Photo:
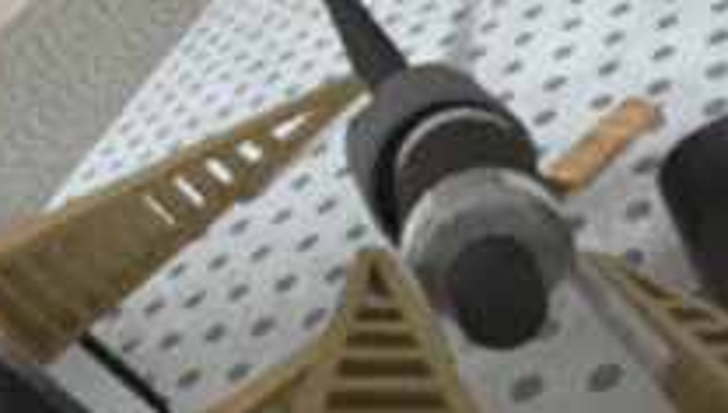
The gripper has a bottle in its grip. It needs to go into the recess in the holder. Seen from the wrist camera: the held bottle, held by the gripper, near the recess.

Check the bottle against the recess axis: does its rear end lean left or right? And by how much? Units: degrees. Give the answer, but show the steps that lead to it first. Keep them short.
Leading end at [463, 173]
50 mm back along its center line: [491, 269]
If it were straight, that would be at [545, 274]
The difference has a component of 52.8 px left
At about 6.54 px/mm, that's 52.8 / 6.54 = 8.1 mm
Its rear end leans asin(8.1 / 50) = 9° that way, so its leading end points right
Final answer: 9 degrees left
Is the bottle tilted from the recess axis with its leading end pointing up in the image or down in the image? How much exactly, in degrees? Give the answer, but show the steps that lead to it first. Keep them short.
Leading end at [463, 173]
50 mm back along its center line: [491, 269]
If it were straight, that would be at [545, 274]
The difference has a component of 3.9 px up in the image
At about 6.47 px/mm, that's 3.9 / 6.47 = 0.6 mm
Its rear end leans asin(0.6 / 50) = 1° that way, so its leading end points down in the image
Final answer: 1 degree down
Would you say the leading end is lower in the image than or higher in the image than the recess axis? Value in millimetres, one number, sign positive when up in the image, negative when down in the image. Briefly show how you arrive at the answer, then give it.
Leading end at [463, 173], recess at [453, 180]
Gap along the axis ≈ 1.9 mm
Pushed straight in, it lands at [461, 170]
Its miss has a component of 9.4 px up in the image
Scale that way ≈ 5.08 px/mm
Offset = 9.4 / 5.08 = 1.9 mm
Final answer: +1.9
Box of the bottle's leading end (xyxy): [407, 117, 520, 227]
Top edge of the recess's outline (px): [458, 99]
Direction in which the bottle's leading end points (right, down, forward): [0.15, -0.26, 0.95]
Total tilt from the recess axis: 9 degrees
